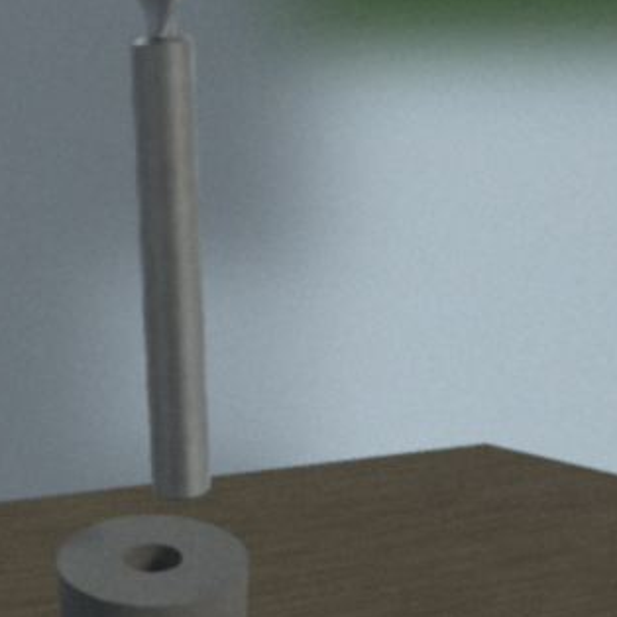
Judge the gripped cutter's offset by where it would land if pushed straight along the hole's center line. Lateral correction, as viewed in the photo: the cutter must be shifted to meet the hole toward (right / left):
Left

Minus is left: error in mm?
1.5 mm

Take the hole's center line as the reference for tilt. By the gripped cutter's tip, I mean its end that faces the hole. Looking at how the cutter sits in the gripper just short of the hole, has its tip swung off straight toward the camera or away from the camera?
Its tip has swung 3.6° toward the camera.

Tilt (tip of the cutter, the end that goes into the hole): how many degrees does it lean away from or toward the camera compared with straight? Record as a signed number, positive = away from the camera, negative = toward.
-3.6°

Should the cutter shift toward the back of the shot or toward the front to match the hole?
Toward the back

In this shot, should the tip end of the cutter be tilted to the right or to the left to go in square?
It should be tilted to the left.
